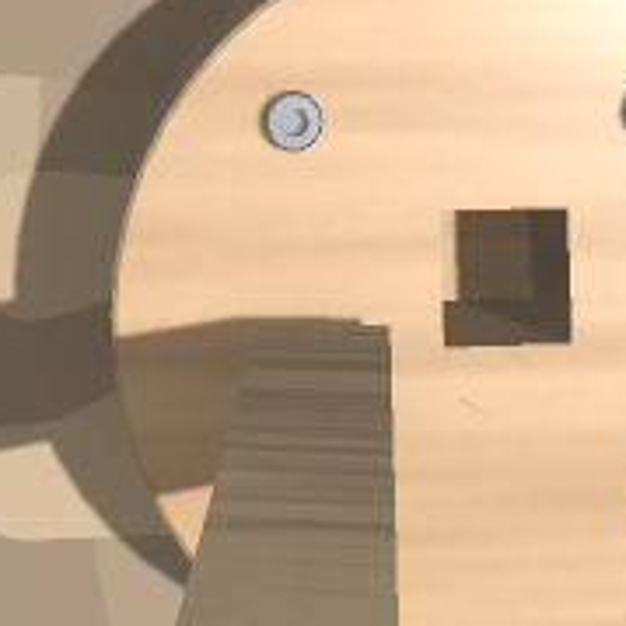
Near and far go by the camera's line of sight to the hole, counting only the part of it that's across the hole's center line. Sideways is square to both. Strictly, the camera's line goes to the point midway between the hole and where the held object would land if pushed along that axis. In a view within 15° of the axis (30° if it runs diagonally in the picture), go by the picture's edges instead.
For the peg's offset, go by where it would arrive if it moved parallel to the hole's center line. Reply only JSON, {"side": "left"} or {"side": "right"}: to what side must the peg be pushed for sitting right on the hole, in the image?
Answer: {"side": "right"}
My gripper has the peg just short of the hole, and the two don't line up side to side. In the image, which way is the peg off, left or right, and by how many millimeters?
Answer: Left, 15.3 mm
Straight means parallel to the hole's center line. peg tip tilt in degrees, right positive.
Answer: 6
